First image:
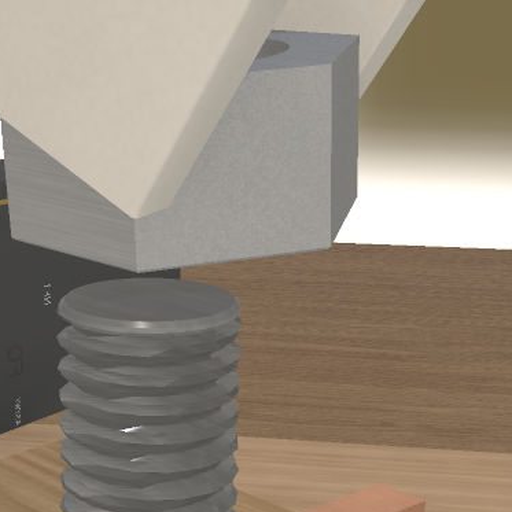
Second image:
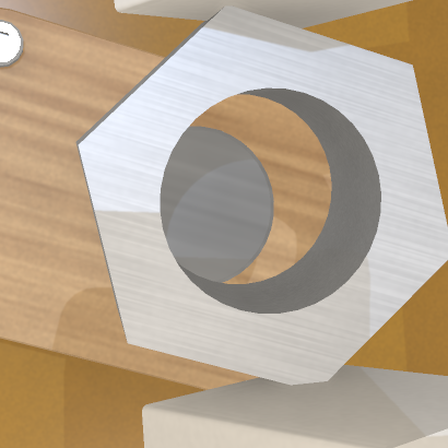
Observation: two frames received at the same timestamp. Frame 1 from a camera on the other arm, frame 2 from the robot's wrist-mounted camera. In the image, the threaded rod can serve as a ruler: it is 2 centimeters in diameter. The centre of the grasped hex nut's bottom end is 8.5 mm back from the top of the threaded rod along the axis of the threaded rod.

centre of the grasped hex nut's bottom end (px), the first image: (188, 219)
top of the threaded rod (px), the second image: (195, 206)
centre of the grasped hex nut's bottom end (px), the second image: (239, 189)
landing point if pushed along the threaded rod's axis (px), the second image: (225, 191)
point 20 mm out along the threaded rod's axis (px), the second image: (226, 205)
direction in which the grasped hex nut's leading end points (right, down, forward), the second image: [-0.17, -0.05, 0.98]
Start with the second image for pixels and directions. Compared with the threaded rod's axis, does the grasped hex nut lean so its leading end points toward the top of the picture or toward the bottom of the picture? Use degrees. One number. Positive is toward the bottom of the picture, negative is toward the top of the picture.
-5.1
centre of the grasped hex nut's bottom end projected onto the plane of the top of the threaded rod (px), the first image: (187, 299)
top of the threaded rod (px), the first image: (149, 298)
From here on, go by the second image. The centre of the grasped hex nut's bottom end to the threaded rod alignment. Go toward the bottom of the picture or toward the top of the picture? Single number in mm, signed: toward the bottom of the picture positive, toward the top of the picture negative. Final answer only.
+1.8
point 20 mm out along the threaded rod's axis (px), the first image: (151, 106)
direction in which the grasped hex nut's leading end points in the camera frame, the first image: [0.06, 0.93, 0.37]
